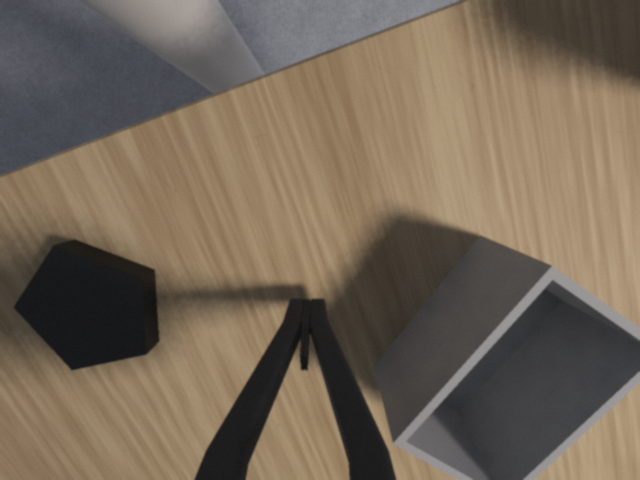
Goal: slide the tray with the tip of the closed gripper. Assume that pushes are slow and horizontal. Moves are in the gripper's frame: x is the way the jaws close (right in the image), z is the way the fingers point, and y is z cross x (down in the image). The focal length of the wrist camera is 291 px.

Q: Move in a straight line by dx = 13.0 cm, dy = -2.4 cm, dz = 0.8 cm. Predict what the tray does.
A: It slides, and turns clockwise by about 40° (seen from above).

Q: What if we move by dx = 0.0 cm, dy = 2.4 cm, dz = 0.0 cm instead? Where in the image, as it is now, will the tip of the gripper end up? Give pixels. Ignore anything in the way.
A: [309, 335]
